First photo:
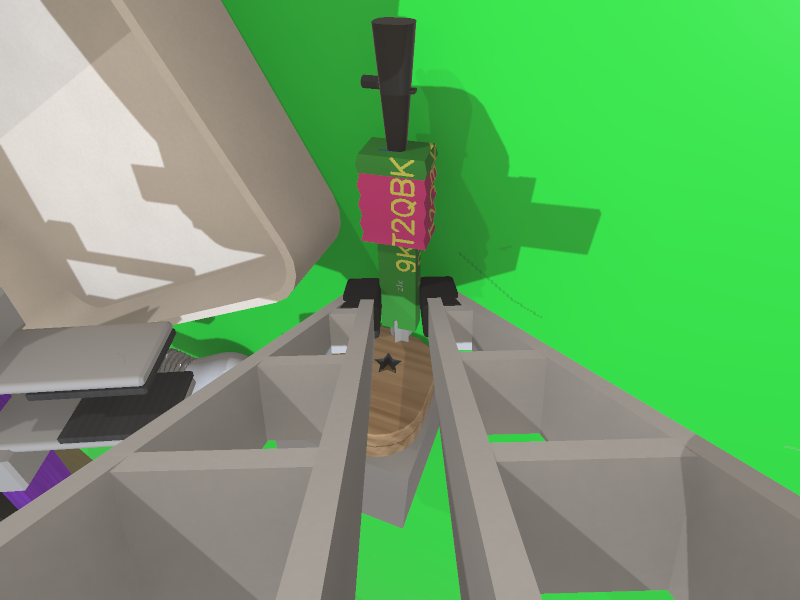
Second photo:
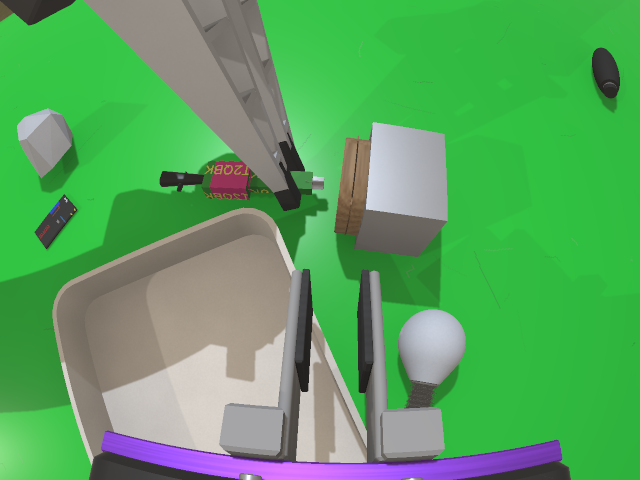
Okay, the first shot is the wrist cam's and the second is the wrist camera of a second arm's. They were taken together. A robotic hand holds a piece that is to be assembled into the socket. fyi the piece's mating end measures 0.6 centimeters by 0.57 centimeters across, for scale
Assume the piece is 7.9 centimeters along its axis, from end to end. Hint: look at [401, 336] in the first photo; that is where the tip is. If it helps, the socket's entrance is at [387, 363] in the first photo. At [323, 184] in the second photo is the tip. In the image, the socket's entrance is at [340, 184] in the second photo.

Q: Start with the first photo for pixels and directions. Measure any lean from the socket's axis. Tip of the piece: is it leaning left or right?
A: Right.
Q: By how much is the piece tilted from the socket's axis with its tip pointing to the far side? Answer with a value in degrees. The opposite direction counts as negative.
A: -1
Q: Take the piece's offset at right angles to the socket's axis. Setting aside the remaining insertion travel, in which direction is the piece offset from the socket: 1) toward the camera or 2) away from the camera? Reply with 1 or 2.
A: 2
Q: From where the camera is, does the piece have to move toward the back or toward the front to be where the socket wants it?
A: front
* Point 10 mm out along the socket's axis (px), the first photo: [389, 339]
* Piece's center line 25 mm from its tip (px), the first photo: [399, 264]
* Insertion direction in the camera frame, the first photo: [-0.05, 0.74, 0.67]
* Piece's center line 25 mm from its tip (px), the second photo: [269, 181]
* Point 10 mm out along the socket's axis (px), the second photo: [317, 181]
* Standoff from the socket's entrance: 7 mm
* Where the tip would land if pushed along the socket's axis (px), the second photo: [339, 186]
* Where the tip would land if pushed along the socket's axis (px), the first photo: [400, 353]
